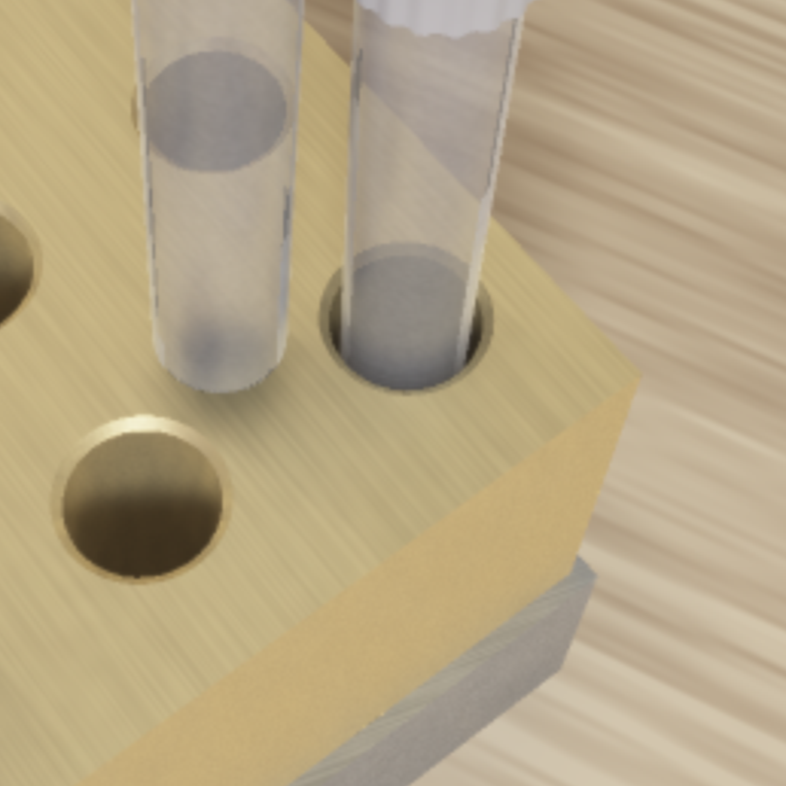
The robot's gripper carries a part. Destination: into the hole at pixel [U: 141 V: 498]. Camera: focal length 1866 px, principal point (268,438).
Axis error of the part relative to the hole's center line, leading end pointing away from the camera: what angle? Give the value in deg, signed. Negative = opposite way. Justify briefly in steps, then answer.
Leading end at (219,340)
30 mm back along its center line: (218,148)
If it were straight, that would be at (205,170)
The difference has a component of 20.0 px away from the camera
At about 10.04 px/mm, that's 20.0 / 10.04 = 2.0 mm
Its tail end leans asin(2.0 / 30) = 4° that way, so its leading end points towards the camera
=> -4

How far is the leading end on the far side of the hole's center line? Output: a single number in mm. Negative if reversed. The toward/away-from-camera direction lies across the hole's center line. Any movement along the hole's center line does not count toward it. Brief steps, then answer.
Leading end at (219,340), hole at (141,498)
Gap along the axis ≈ 3.4 mm
Pushed straight in, it lands at (221,356)
Its miss has a component of 129.9 px away from the camera
Scale that way ≈ 9.19 px/mm
Offset = 129.9 / 9.19 = 14.1 mm
=> 14.1

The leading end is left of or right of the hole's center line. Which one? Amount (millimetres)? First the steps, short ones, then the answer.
Leading end at (219,340), hole at (141,498)
Gap along the axis ≈ 3.4 mm
Pushed straight in, it lands at (221,356)
Its miss has a component of 97.6 px right
Scale that way ≈ 10.23 px/mm
Offset = 97.6 / 10.23 = 9.5 mm
=> 9.5 mm right

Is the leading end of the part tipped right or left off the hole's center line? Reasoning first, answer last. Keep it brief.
Leading end at (219,340)
30 mm back along its center line: (218,148)
If it were straight, that would be at (205,170)
The difference has a component of 16.0 px right
At about 11.94 px/mm, that's 16.0 / 11.94 = 1.3 mm
Its tail end leans asin(1.3 / 30) = 2° that way, so its leading end points left
=> left

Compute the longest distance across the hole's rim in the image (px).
162

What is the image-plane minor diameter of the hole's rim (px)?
147

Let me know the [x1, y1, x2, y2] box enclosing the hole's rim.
[61, 425, 222, 574]

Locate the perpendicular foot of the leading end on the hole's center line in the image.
(138,484)
